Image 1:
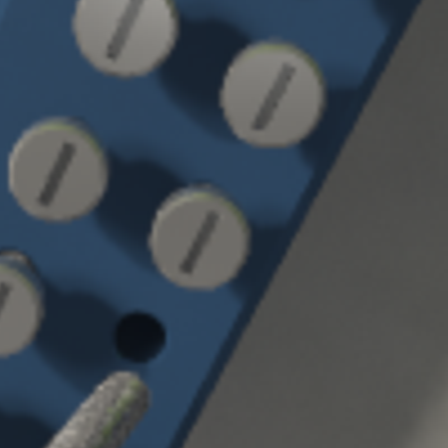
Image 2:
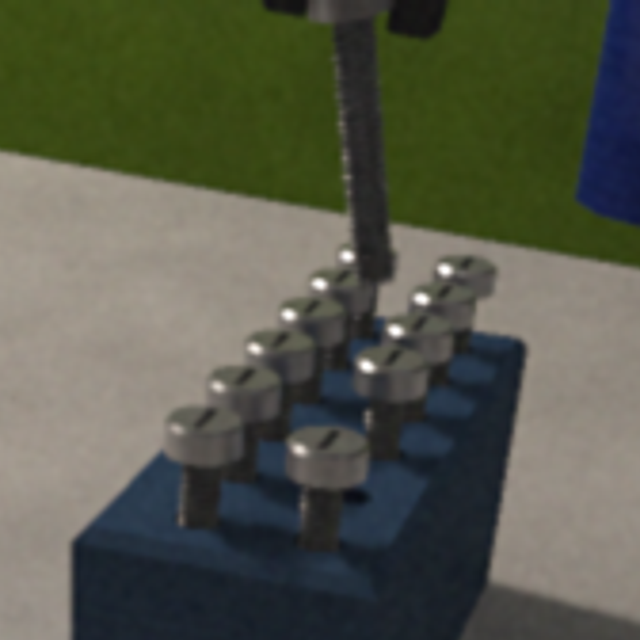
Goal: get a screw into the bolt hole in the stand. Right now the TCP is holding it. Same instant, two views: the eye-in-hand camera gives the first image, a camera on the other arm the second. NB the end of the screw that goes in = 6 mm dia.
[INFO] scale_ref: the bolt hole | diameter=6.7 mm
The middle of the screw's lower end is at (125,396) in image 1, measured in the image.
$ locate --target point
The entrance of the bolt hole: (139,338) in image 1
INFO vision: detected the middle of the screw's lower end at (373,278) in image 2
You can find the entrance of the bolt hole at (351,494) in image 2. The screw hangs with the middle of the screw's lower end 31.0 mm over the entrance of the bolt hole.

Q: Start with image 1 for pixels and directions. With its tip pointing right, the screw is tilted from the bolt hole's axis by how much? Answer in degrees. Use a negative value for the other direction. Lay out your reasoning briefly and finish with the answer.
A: Tip at (125,396)
10 mm back along its center line: (100,427)
If it were straight, that would be at (118,428)
The difference has a component of 18.2 px left
At about 9.52 px/mm, that's 18.2 / 9.52 = 1.9 mm
Its rear end leans asin(1.9 / 10) = 11° that way, so its tip points right
Final answer: 11

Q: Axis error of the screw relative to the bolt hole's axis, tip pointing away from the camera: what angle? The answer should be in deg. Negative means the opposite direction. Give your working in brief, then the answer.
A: Tip at (125,396)
10 mm back along its center line: (100,427)
If it were straight, that would be at (118,428)
The difference has a component of 3.8 px farther from the camera
At about 8.89 px/mm, that's 3.8 / 8.89 = 0.4 mm
Its rear end leans asin(0.4 / 10) = 2° that way, so its tip points closer to the camera
Final answer: -2

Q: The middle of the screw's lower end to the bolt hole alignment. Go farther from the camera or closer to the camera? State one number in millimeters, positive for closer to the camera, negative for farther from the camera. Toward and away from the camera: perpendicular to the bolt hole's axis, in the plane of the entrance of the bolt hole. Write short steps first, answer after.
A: Image 1: tip at (125,396), bolt hole at (139,338)
Image 2: tip at (373,278), bolt hole at (351,494)
Let g be the gap along the axis, d the offset away from image 1's camera, and s the offset to the right in image 1
s ≈ -0.2 mm
In image 1 it looks 6.4 mm out along the axis: 0.31 g + 0.95 d = 6.4
In image 2 it looks 29.9 mm out along the axis: 0.92 g - 0.39 d + 0.01 s = 29.9
Solving: g = 31.1 mm, d = -3.4 mm
Final answer: -3.4
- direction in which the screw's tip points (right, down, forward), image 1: [0.31, -0.40, 0.86]
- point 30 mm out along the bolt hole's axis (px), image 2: (374,293)
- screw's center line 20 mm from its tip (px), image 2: (361,129)
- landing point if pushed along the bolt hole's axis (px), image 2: (350,485)
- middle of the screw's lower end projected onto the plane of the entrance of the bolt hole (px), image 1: (143,313)

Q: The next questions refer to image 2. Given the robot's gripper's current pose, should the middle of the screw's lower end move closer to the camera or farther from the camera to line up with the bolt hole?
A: closer

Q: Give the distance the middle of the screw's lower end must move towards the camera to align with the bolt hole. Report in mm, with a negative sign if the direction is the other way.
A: 3.4
